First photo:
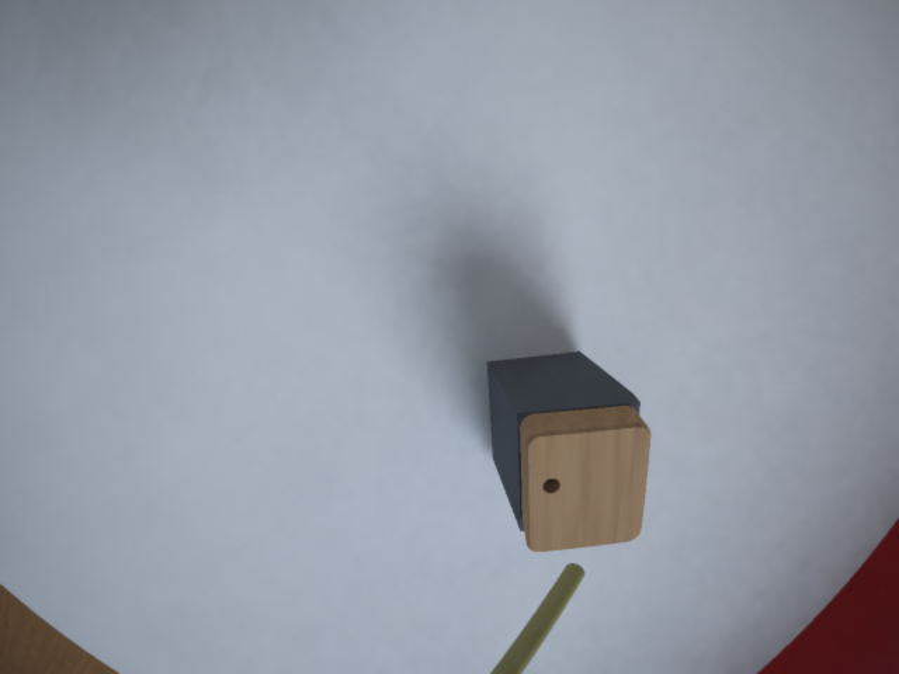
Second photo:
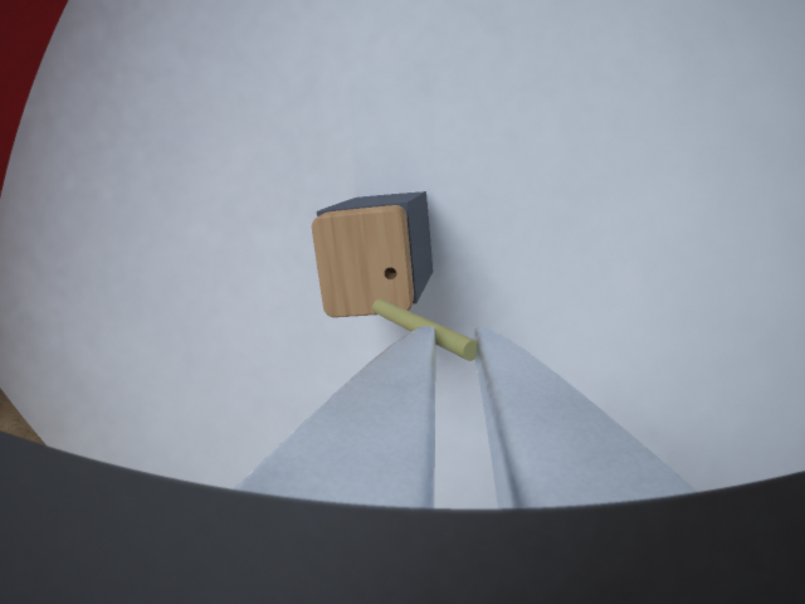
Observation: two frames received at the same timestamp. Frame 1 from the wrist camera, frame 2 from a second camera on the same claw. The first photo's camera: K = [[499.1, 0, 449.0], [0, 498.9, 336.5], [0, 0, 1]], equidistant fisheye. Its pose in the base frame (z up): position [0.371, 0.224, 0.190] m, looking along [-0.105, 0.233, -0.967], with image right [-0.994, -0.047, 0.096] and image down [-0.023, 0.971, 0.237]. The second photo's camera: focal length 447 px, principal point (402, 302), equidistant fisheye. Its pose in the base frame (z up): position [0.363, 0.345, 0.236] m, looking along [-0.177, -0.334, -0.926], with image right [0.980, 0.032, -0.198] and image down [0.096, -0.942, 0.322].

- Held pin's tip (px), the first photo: (575, 571)
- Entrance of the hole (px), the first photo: (551, 485)
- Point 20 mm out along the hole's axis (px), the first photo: (562, 525)
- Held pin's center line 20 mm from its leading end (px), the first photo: (535, 632)
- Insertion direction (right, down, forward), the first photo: [0.03, -0.25, 0.97]
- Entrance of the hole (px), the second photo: (390, 273)
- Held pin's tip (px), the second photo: (379, 306)
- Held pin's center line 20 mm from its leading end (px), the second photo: (410, 321)
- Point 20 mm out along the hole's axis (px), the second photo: (385, 287)
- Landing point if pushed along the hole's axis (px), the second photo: (390, 274)
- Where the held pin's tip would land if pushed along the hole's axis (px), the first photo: (550, 484)
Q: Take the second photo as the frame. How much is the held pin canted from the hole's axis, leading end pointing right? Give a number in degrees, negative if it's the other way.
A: -28
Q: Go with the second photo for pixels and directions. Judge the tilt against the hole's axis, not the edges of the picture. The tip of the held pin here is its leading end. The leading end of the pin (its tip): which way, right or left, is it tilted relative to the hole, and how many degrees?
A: Left, 28°
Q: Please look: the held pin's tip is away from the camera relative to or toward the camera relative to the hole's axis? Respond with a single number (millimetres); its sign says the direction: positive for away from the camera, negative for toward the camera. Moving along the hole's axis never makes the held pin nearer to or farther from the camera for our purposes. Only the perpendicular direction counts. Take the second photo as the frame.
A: 0.5
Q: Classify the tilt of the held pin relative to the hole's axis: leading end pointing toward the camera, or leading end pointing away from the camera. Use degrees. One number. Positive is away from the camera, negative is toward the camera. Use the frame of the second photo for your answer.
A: 17
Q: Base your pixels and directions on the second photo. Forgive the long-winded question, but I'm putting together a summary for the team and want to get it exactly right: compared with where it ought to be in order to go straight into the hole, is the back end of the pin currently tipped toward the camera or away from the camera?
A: Toward
